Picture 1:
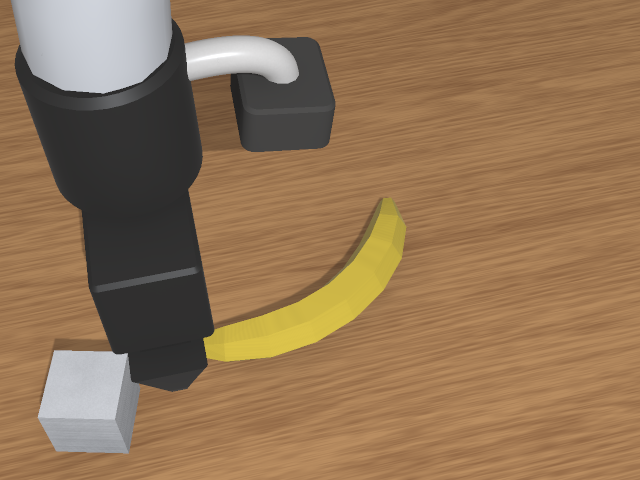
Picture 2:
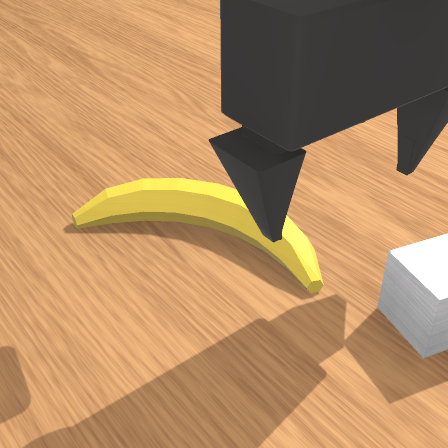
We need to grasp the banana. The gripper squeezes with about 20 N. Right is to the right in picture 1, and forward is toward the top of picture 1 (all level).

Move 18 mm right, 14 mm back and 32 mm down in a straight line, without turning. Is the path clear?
Yes.
